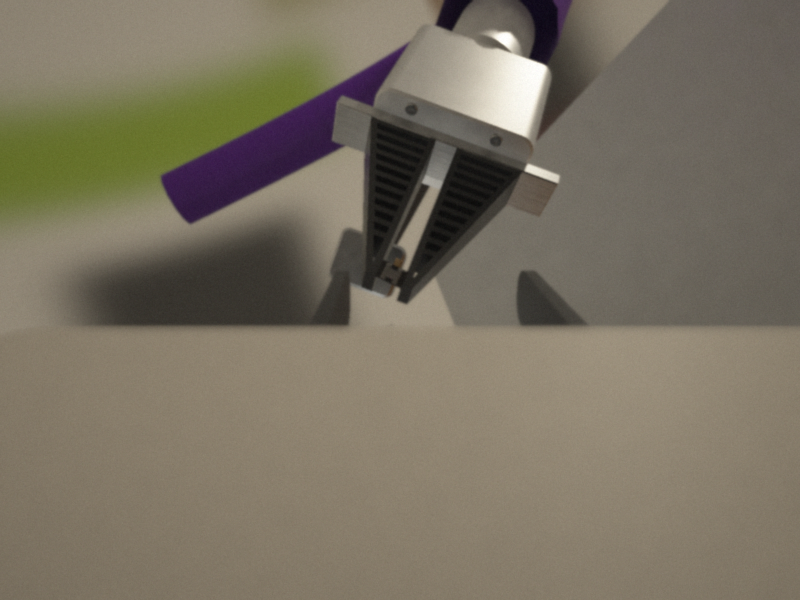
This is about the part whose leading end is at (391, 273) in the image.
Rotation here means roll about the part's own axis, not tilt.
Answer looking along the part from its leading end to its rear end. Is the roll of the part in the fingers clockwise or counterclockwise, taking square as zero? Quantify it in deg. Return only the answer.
Clockwise, 6°

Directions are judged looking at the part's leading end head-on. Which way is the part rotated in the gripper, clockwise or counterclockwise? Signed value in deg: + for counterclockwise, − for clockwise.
-6
